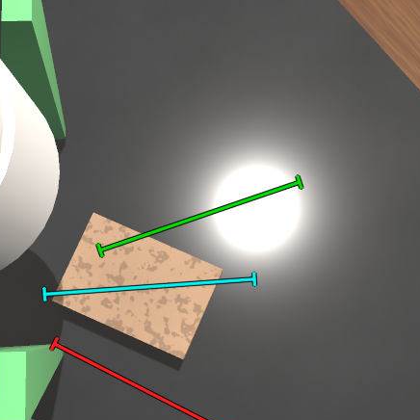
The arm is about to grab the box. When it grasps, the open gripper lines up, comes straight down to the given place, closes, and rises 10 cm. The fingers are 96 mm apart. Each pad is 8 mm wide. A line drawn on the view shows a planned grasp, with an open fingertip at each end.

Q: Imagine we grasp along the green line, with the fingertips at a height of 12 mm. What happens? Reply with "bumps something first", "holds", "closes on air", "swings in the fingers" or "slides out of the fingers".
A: bumps something first
